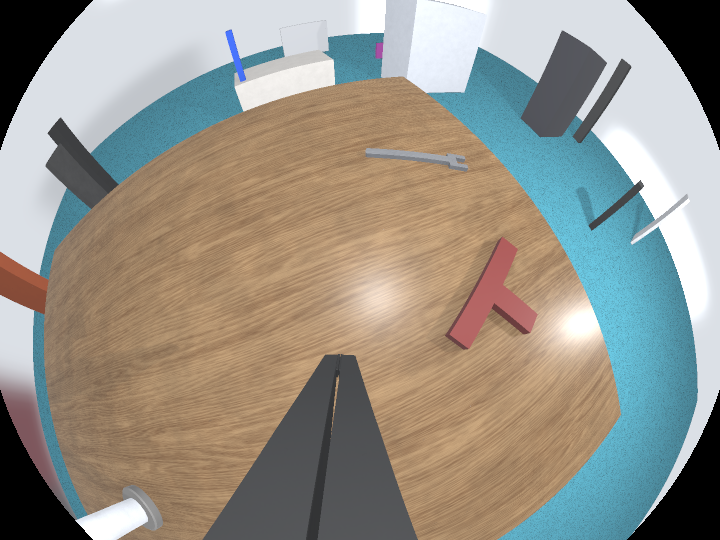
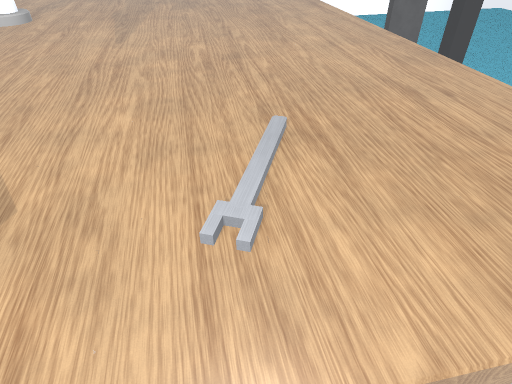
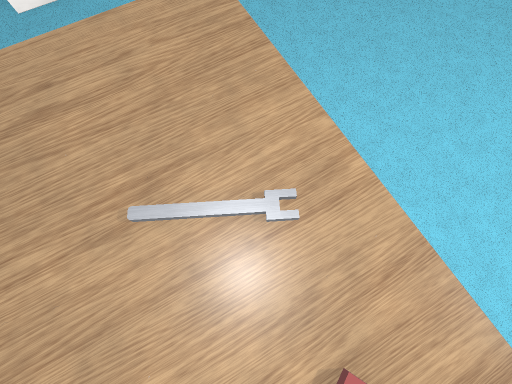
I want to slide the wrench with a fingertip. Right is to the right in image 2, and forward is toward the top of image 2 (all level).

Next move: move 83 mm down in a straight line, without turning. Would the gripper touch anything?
No.
